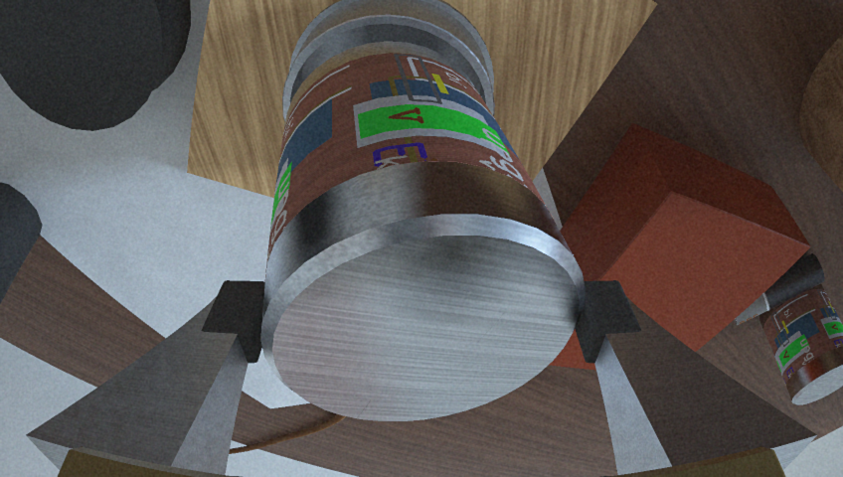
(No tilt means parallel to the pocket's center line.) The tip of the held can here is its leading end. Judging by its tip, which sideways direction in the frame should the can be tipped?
Right

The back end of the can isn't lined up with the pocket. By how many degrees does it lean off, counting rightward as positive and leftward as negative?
+9°

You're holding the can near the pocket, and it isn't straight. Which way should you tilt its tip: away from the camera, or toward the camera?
toward

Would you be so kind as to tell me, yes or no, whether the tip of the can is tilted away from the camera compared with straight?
Yes
